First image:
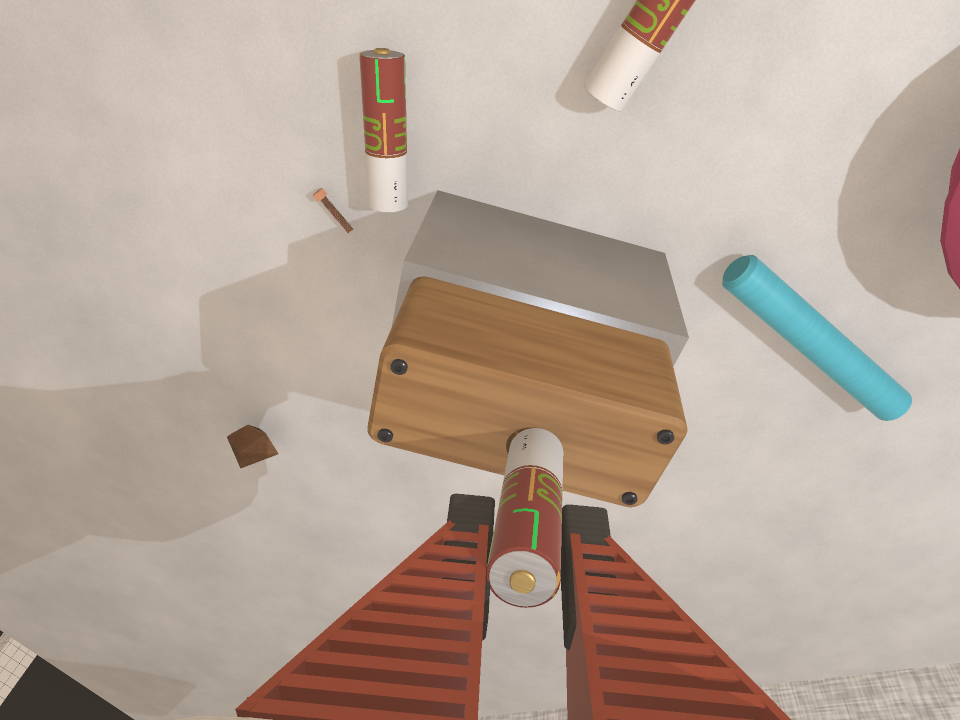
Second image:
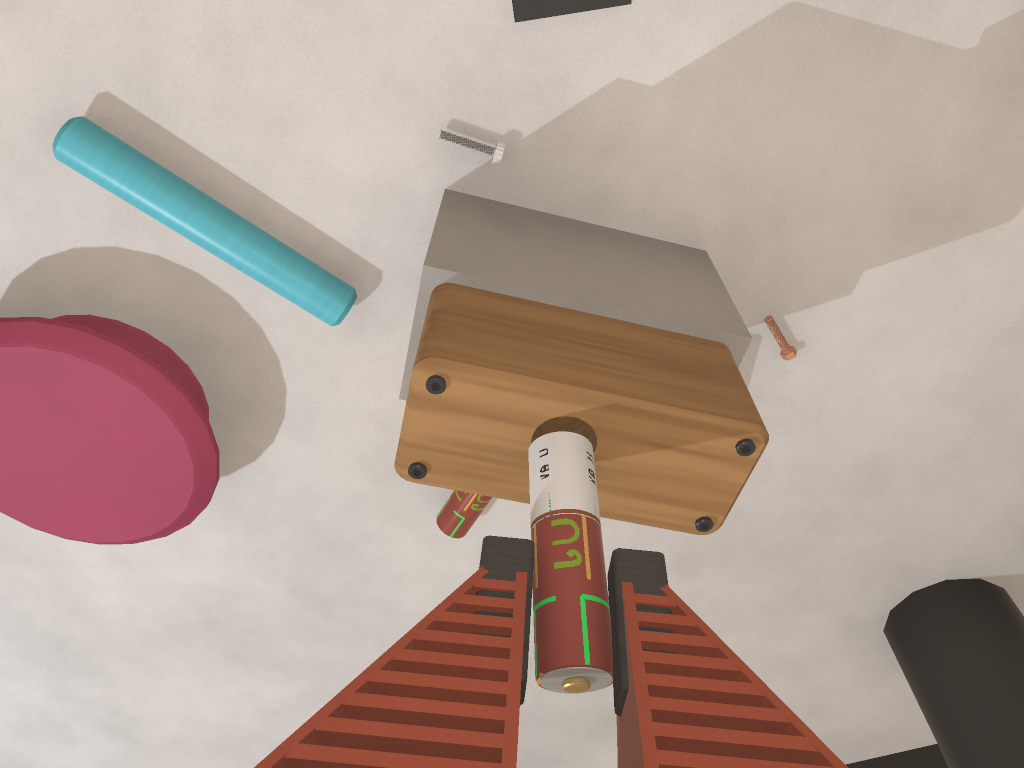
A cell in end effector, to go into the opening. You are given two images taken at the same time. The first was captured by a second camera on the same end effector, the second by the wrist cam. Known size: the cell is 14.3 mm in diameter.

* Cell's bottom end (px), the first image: [536, 451]

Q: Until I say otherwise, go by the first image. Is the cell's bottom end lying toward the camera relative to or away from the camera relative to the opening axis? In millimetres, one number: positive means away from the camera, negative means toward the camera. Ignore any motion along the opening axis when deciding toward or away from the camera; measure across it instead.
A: -0.5
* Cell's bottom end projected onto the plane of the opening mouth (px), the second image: [560, 444]
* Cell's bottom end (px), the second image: [560, 449]
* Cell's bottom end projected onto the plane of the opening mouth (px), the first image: [536, 446]
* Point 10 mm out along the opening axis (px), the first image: [531, 475]
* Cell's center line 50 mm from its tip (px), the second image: [576, 681]

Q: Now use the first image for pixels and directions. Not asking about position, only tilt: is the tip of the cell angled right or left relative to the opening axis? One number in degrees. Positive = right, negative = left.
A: 1

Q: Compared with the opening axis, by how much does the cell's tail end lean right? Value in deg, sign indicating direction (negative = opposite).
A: -1
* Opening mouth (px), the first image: [533, 447]
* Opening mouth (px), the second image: [564, 442]
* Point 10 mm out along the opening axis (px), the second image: [566, 472]
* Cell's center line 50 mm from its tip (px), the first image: [522, 579]
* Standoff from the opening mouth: 1.8 mm
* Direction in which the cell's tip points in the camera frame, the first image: [0.14, -0.35, 0.93]

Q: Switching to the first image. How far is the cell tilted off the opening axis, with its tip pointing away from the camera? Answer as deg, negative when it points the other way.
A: 15

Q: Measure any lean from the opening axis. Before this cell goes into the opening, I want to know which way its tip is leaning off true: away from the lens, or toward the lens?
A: Away from the lens

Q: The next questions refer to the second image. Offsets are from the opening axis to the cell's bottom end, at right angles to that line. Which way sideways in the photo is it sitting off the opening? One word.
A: left
